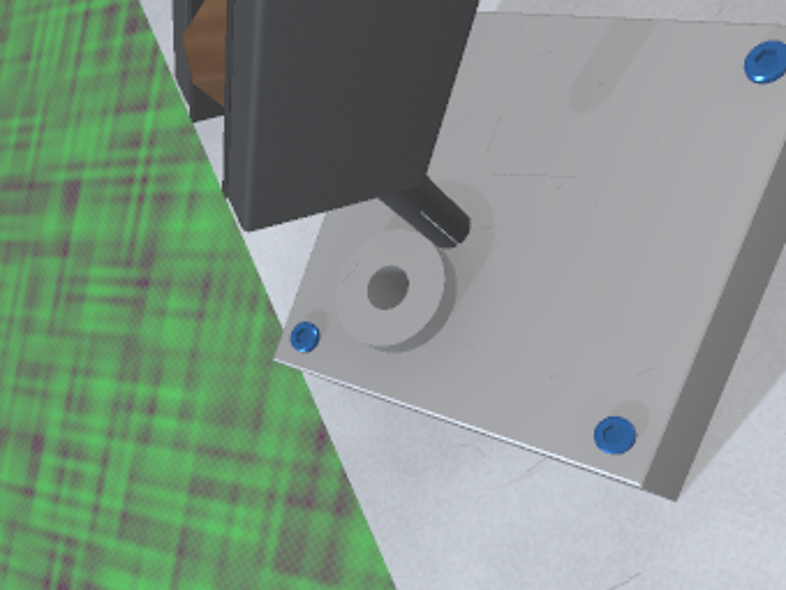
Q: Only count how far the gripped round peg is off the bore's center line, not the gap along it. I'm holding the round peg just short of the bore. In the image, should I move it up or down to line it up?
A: down

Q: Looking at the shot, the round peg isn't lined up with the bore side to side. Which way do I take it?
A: Left

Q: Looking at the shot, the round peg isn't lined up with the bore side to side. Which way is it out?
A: Right

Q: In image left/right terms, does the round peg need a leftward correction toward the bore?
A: Yes
